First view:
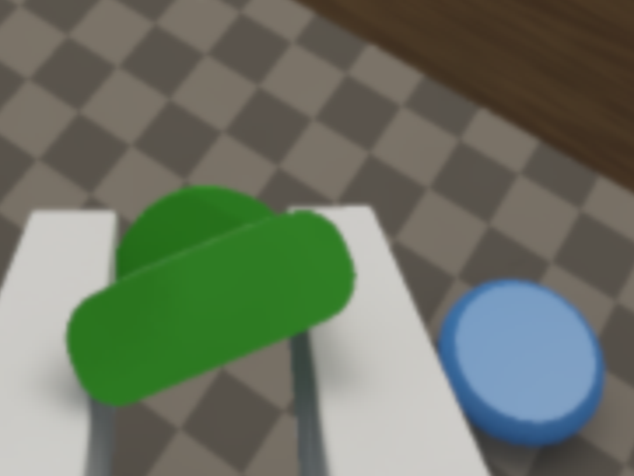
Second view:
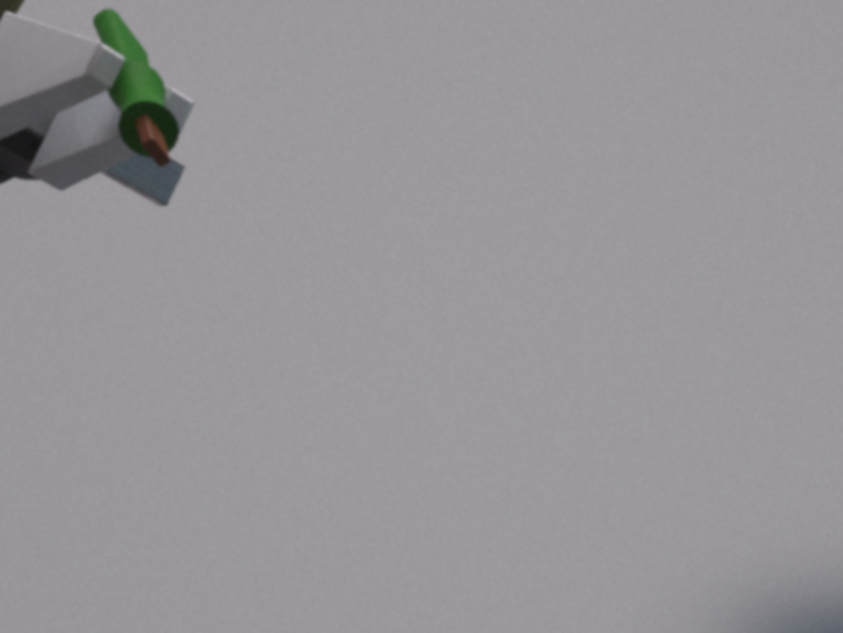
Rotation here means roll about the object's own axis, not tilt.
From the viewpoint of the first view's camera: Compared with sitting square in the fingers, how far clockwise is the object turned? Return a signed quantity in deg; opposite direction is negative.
-21
